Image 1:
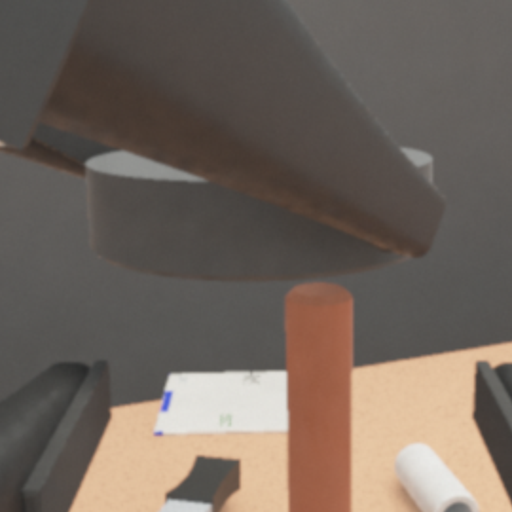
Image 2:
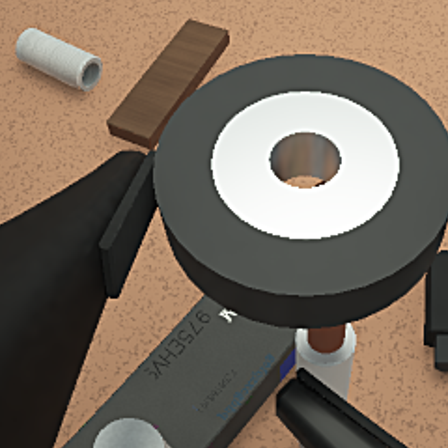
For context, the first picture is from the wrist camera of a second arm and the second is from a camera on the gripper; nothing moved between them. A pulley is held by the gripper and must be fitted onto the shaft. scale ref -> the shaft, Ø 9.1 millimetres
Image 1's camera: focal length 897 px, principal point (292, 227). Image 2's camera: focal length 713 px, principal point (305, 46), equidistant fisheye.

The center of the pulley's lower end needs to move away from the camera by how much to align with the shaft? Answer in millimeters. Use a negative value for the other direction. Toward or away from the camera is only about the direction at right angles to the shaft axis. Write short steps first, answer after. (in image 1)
Image 1: leading end at (261, 241), shaft at (318, 289)
Image 2: leading end at (305, 202), shaft at (333, 197)
Let g be the gap along the axis, d the offset away from image 1's camera, and s the offset to the right in image 1
s ≈ -7.7 mm
In image 1 it looks 6.5 mm out along the axis: 0.97 g + 0.25 d + 0.01 s = 6.5
In image 2 it looks -4.5 mm across the axis (right is positive): -0.8 d + 0.59 s = -4.5
Solving: g = 6.8 mm, d = -0.1 mm
=> +0.1

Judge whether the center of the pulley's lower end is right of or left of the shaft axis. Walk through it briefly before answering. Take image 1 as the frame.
Leading end at (261, 241), shaft at (318, 289)
Gap along the axis ≈ 6.8 mm
Pushed straight on, it lands at (262, 289)
Its miss has a component of 56.4 px left
Scale that way ≈ 7.34 px/mm
Offset = 56.4 / 7.34 = 7.7 mm
=> Left

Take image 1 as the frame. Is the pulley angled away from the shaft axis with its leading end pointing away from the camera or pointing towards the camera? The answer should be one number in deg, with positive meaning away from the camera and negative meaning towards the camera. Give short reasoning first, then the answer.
Leading end at (261, 241)
10 mm back along its center line: (260, 167)
If it were straight, that would be at (260, 167)
The difference has a component of 0.0 px towards the camera
At about 0.95 px/mm, that's 0.0 / 0.95 = 0.0 mm
Its tail end leans asin(0.0 / 10) = 0° that way
=> 0
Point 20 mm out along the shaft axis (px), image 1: (318, 142)
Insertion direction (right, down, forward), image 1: [0.01, 0.98, 0.19]
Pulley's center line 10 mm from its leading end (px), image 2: (305, 164)
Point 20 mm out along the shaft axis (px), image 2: (337, 120)
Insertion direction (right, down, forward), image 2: [0.00, 0.74, 0.68]
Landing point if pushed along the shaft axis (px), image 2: (305, 225)

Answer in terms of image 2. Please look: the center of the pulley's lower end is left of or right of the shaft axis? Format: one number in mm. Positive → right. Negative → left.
-4.7
